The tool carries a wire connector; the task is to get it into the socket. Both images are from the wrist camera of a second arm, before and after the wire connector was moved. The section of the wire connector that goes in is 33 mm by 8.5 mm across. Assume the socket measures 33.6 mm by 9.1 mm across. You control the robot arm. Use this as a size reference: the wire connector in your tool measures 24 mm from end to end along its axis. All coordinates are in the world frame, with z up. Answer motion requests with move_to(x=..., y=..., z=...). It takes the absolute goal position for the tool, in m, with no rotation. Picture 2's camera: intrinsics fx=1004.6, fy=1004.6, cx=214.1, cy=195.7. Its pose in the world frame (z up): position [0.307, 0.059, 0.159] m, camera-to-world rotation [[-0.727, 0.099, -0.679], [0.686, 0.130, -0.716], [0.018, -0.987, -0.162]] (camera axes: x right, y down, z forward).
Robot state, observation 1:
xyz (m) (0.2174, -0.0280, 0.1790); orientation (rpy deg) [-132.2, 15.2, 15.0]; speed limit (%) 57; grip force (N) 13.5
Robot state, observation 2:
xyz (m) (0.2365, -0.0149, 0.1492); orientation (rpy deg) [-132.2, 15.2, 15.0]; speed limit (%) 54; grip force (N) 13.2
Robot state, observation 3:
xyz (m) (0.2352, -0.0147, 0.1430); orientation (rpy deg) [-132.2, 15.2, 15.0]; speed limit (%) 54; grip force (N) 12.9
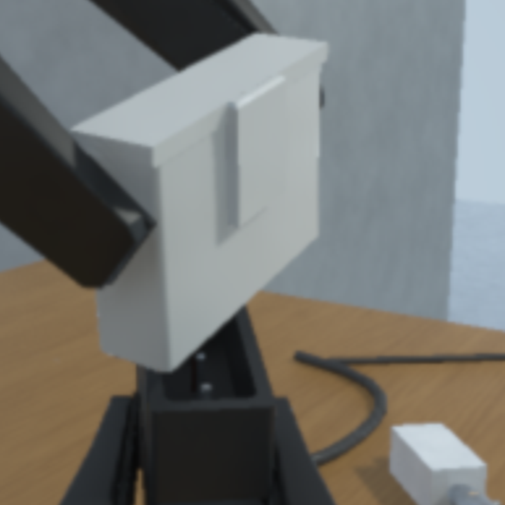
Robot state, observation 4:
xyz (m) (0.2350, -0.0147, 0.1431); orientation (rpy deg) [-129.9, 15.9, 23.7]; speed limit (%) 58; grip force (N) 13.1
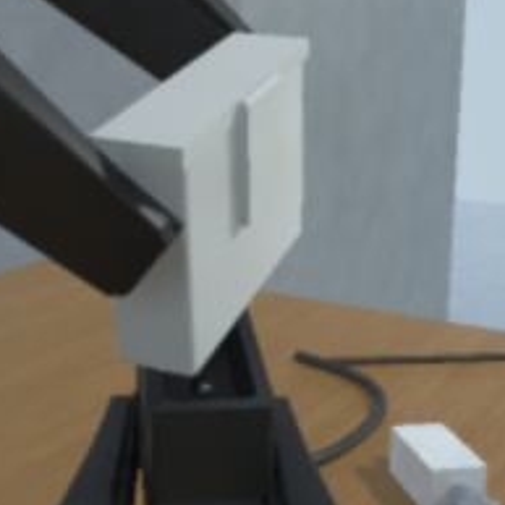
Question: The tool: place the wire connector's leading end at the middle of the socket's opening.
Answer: move_to(x=0.2363, y=-0.0171, z=0.1396)
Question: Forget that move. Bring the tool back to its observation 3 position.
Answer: move_to(x=0.2352, y=-0.0147, z=0.1430)
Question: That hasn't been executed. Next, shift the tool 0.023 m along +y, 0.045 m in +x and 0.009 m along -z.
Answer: move_to(x=0.2800, y=0.0083, z=0.1341)
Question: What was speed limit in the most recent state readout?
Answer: 58%
